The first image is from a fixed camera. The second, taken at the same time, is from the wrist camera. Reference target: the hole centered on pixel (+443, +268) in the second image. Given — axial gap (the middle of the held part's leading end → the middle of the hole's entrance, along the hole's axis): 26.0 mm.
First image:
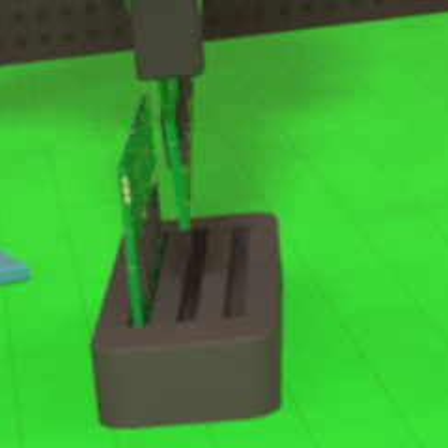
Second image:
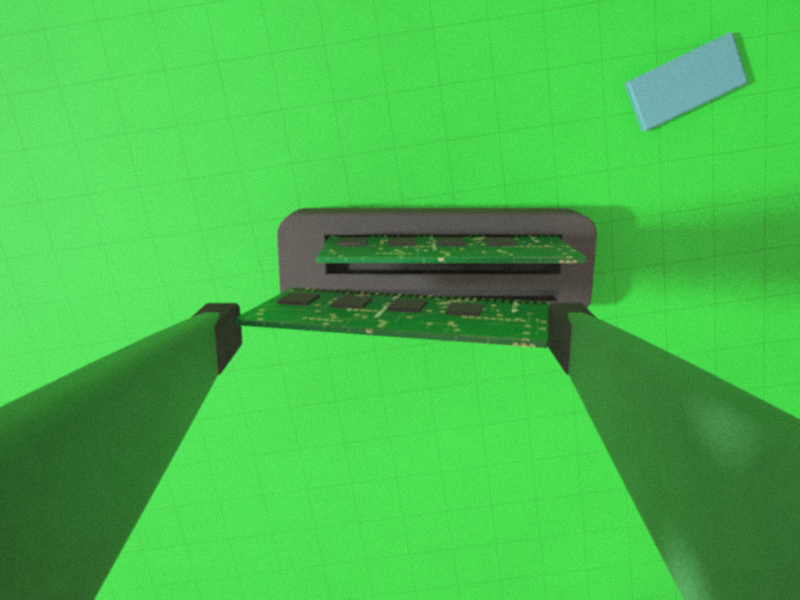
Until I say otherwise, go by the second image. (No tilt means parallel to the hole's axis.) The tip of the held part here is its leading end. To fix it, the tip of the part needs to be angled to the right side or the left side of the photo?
It needs to be angled to the left side.
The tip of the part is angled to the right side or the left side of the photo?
It is angled to the right side.
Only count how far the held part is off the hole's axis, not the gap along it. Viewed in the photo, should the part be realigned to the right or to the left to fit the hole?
Right
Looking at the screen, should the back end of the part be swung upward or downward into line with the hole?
downward
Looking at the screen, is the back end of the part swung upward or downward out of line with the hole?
upward
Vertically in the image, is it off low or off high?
Low
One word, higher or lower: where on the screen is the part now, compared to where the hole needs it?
lower
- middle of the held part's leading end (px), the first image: [188, 145]
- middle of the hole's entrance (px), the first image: [193, 270]
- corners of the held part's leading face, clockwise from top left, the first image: [186, 73], [195, 72], [189, 226], [180, 228]
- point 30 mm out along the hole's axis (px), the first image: [178, 114]
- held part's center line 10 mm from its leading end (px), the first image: [181, 94]
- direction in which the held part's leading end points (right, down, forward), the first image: [0.15, 0.79, 0.60]
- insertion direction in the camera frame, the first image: [0.11, 0.91, 0.40]
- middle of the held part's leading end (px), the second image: [414, 296]
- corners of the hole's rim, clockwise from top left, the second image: [325, 262], [560, 262], [560, 274], [326, 274]
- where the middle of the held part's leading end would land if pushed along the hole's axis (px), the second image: [412, 274]
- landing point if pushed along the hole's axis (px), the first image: [201, 282]
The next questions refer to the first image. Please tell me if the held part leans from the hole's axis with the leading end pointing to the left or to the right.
right
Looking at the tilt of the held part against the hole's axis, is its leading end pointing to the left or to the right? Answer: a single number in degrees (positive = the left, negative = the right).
-3
